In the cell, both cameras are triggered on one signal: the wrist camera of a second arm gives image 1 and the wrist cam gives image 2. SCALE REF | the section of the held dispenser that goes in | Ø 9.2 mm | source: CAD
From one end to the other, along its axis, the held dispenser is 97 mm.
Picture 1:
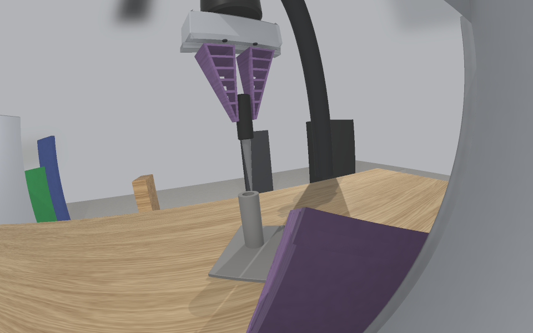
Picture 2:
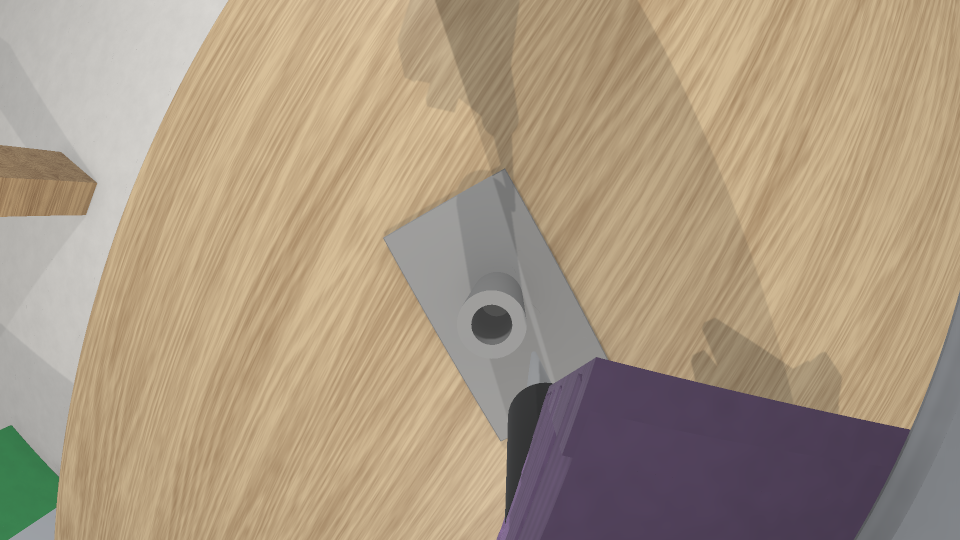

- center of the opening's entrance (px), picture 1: (248, 193)
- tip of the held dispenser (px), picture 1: (251, 191)
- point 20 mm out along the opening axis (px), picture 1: (246, 176)
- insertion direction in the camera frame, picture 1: [0.09, 0.98, 0.16]
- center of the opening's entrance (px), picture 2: (491, 324)
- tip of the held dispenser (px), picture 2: (533, 354)
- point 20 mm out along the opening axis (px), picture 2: (489, 338)
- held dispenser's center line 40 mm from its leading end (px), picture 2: (540, 395)
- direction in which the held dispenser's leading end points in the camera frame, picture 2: [0.05, -0.10, 0.99]
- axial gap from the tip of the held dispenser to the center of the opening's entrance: 7.0 mm
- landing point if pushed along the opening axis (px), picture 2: (533, 348)
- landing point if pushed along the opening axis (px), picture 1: (252, 197)

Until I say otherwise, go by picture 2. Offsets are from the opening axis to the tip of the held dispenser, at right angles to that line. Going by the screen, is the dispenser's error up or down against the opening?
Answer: The error is down on the screen.

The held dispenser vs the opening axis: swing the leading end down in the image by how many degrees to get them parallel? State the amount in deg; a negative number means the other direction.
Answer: 0.0

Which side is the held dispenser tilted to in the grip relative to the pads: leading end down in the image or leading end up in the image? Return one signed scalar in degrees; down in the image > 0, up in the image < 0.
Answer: +3.1

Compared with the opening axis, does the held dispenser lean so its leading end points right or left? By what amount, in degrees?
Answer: 0.0 degrees
